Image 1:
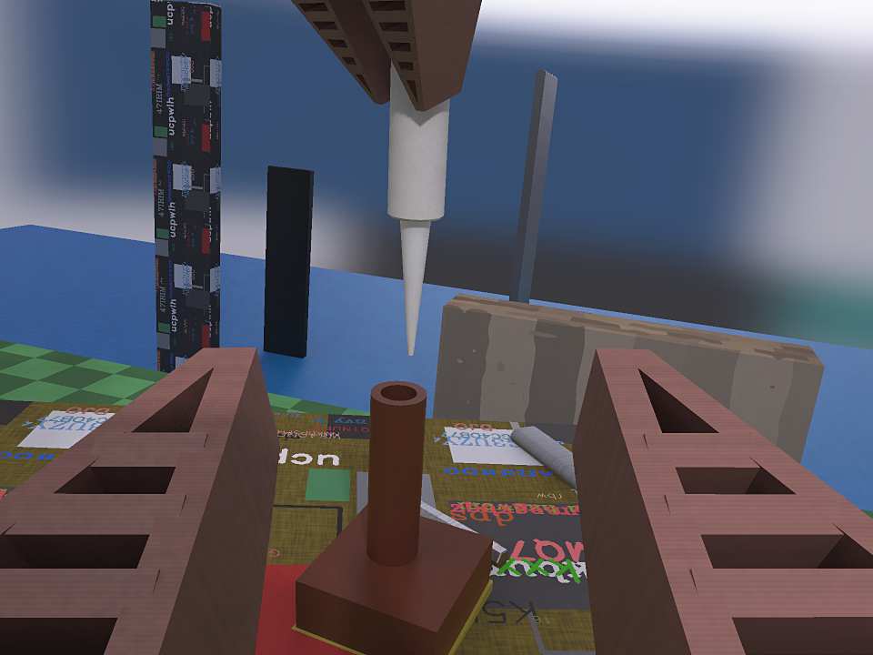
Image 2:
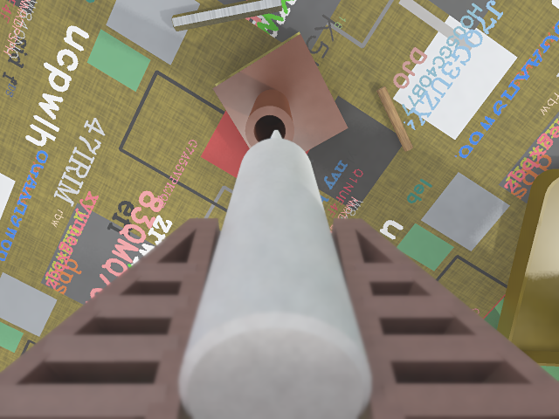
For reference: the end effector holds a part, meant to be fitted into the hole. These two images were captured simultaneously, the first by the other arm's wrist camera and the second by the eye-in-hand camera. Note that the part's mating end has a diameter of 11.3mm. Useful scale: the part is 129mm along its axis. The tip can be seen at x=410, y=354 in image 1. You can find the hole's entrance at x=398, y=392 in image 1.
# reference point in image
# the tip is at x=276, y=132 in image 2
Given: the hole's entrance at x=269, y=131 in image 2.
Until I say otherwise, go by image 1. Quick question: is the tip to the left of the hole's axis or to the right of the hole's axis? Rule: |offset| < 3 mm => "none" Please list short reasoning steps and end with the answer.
Tip at x=410, y=354, hole at x=398, y=392
Gap along the axis ≈ 16.9 mm
Pushed straight in, it lands at x=408, y=394
Its miss has a component of 9.9 px to the right
Scale that way ≈ 2.55 px/mm
Offset = 9.9 / 2.55 = 3.9 mm
So: Right
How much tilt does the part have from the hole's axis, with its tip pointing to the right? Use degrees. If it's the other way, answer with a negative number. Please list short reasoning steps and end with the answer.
Tip at x=410, y=354
50 mm back along its center line: x=415, y=226
If it were straight, that would be at x=416, y=226
The difference has a component of 1.3 px to the left
At about 2.78 px/mm, that's 1.3 / 2.78 = 0.5 mm
Its rear end leans asin(0.5 / 50) = 1° that way, so its tip points to the right
So: 1
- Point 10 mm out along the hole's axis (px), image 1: x=399, y=369
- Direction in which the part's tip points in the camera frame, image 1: [-0.04, 0.93, 0.36]
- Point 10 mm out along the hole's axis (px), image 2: x=269, y=135
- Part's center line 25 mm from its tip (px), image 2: x=276, y=147
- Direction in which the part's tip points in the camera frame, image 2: [-0.01, -0.39, 0.92]
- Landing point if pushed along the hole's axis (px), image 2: x=276, y=125
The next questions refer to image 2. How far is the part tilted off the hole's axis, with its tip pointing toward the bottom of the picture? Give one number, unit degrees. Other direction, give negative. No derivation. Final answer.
-1
